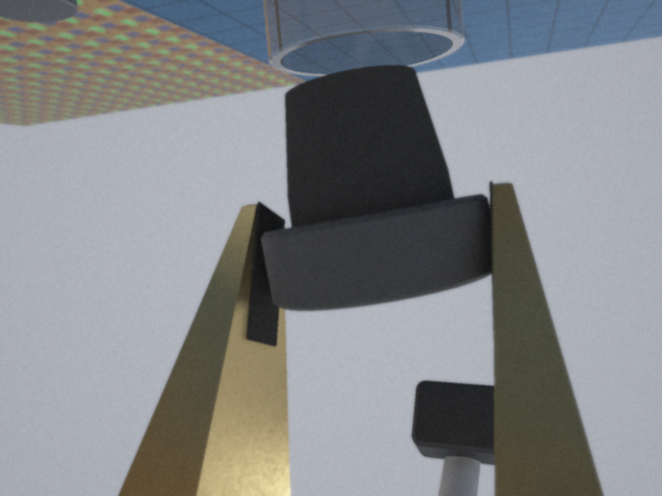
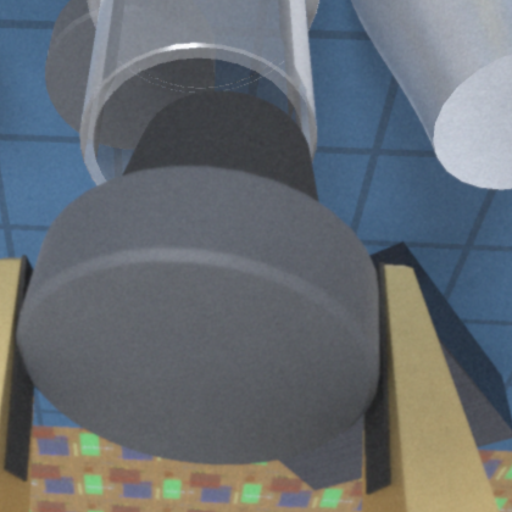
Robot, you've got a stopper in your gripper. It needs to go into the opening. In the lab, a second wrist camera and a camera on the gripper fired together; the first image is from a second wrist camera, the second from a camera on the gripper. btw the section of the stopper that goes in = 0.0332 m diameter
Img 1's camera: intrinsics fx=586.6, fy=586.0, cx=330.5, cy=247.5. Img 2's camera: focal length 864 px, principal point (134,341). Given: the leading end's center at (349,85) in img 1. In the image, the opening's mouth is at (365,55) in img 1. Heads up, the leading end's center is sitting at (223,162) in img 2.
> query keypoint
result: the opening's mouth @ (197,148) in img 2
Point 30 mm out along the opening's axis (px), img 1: (378,207)
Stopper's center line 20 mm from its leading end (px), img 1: (366,182)
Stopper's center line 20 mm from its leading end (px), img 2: (209,255)
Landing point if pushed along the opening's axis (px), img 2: (223,141)
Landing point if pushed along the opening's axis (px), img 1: (347,60)

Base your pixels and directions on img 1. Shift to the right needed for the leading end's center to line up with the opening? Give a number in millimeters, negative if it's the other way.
3.7

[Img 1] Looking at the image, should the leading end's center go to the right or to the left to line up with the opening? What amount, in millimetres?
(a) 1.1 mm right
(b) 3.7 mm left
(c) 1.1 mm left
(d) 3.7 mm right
d

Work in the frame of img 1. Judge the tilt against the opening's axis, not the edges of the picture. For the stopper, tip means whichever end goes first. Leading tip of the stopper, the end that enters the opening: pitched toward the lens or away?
Away

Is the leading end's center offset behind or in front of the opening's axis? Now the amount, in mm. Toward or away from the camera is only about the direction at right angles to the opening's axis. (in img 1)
2.6 mm behind

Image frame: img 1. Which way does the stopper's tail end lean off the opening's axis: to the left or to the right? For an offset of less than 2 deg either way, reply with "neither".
Right

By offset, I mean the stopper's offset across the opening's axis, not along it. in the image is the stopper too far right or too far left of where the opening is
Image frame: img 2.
too far right

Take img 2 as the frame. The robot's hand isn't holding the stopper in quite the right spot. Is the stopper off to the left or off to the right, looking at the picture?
It's off to the right.
